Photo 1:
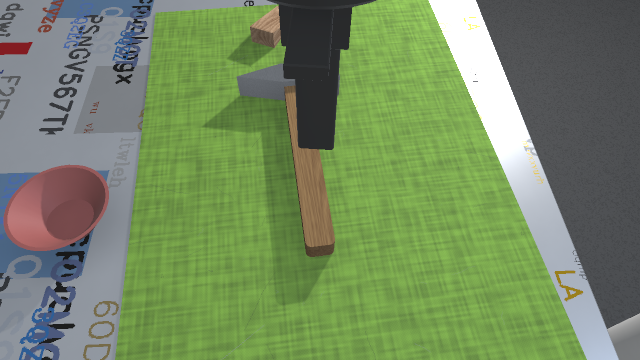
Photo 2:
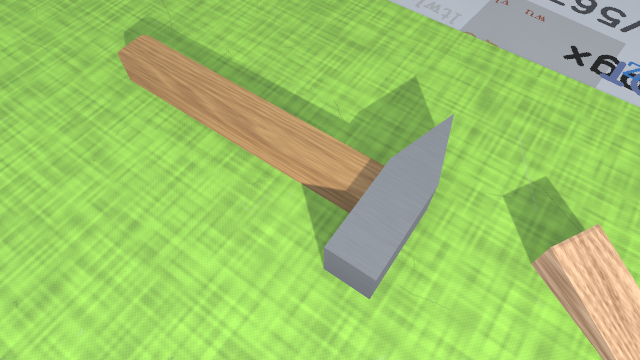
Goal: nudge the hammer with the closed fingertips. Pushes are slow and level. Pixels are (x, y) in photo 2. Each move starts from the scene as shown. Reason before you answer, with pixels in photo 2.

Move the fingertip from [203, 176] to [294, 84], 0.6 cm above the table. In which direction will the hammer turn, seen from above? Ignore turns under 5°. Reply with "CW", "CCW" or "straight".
Center of mass: [375, 197]
Looking along the push, its line passes 10.2 cm left of the center of mass.
Pushing on the left turns it clockwise.
Answer: CW

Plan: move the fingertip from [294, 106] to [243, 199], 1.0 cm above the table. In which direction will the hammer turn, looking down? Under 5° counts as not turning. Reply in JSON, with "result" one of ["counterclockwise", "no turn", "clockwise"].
Center of mass: [375, 197]
Looking along the push, its line passes 7.6 cm right of the center of mass.
Pushing on the right turns it counterclockwise.
Answer: {"result": "counterclockwise"}
